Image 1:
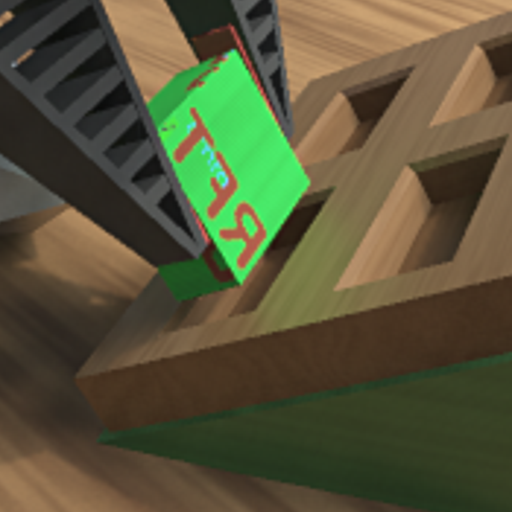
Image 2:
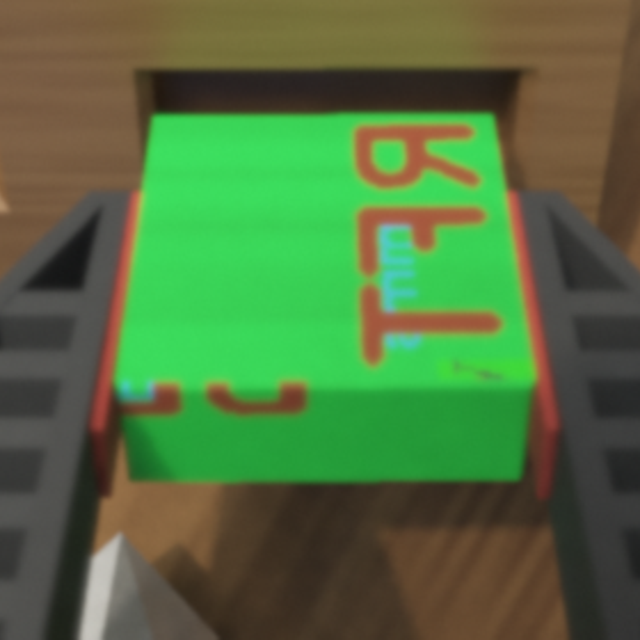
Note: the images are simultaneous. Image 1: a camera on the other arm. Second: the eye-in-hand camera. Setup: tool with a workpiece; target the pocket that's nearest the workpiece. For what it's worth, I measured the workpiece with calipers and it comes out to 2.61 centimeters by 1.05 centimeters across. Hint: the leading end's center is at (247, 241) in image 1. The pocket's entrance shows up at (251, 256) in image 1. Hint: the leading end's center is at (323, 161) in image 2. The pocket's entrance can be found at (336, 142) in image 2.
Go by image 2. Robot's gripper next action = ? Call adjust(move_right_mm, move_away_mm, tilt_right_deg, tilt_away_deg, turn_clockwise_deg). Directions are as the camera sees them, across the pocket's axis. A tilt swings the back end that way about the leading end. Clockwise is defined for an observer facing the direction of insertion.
adjust(1.1, 0.0, 0, 0, 0)
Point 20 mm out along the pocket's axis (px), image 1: (180, 134)
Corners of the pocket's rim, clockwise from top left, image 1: (251, 214), (327, 191), (251, 307), (168, 328)
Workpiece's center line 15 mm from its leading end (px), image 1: (193, 150)
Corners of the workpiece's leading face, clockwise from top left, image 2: (154, 114), (491, 112), (483, 205), (162, 207)
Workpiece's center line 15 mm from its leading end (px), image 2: (324, 328)
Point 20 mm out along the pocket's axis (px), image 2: (339, 367)
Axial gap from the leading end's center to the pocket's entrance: 2.0 mm
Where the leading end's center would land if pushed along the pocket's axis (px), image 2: (322, 142)
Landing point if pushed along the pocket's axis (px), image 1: (254, 252)
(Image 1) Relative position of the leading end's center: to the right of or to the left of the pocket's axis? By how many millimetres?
0.6 mm right
